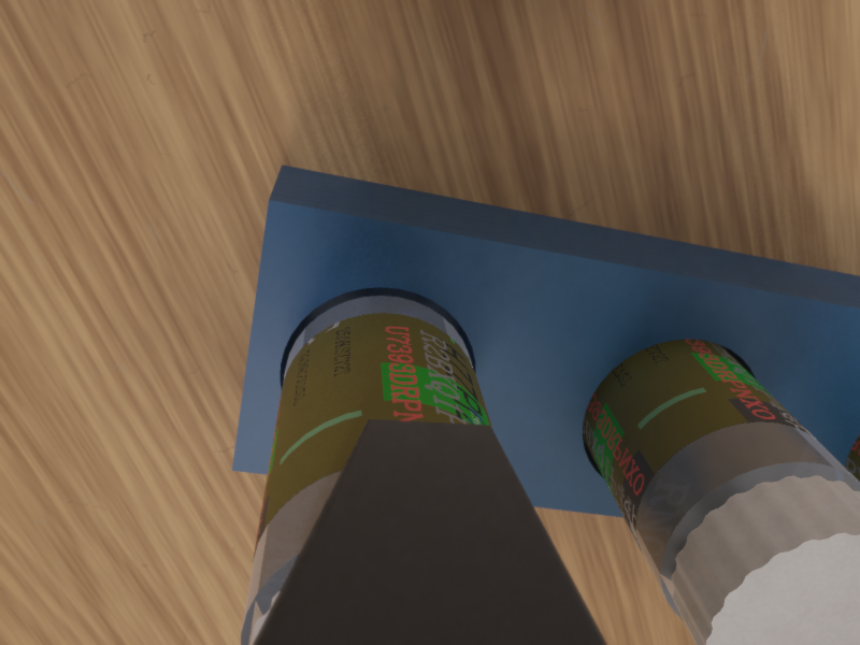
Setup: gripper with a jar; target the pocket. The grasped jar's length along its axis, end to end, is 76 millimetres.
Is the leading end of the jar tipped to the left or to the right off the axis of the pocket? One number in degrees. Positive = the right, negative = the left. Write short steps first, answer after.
Leading end at [379, 376]
10 mm back along its center line: [381, 404]
If it were straight, that would be at [381, 404]
The difference has a component of 0.0 px to the right
At about 5.83 px/mm, that's 0.0 / 5.83 = 0.0 mm
Its back end leans asin(0.0 / 10) = 0° that way
Final answer: 0
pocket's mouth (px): [379, 378]
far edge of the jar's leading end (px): [384, 444]
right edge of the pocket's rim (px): [475, 370]
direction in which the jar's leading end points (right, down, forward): [-0.10, -0.41, 0.91]
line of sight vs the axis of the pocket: 29 deg
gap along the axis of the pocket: 0.2 mm
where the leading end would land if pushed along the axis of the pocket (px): [379, 376]
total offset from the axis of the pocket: 0.4 mm
